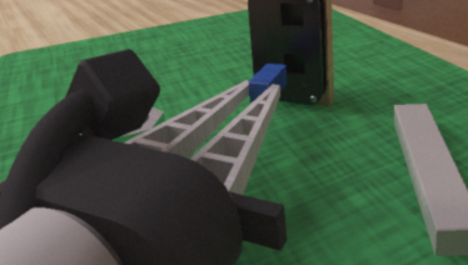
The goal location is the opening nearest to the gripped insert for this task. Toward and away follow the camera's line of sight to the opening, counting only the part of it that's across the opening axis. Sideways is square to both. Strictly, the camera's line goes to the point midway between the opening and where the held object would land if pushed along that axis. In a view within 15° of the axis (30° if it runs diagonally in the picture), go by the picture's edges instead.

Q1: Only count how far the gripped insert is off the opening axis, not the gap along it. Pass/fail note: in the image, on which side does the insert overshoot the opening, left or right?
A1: Left
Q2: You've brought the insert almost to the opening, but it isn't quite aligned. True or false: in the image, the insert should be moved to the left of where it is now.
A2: False
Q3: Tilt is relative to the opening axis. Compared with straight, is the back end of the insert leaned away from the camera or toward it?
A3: Toward the camera
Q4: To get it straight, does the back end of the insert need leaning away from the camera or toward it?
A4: Away from the camera
